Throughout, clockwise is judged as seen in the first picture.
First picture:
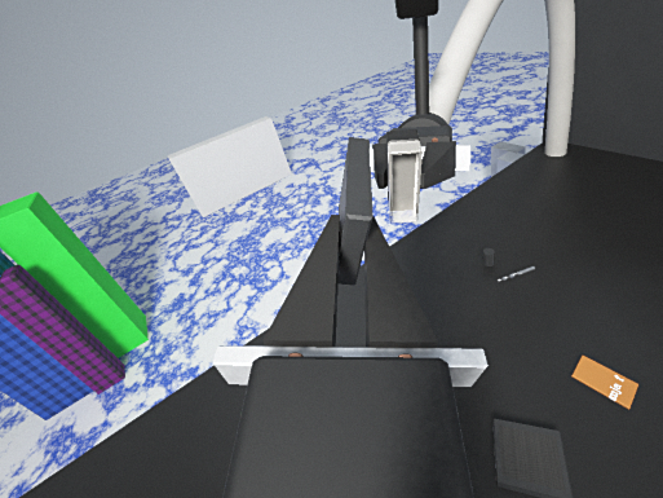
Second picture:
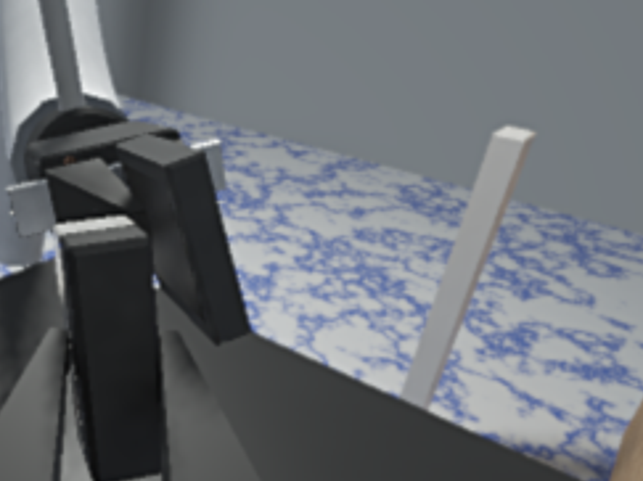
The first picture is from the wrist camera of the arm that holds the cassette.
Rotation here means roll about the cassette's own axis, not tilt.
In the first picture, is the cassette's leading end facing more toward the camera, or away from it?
away

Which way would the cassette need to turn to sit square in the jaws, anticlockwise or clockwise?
anticlockwise
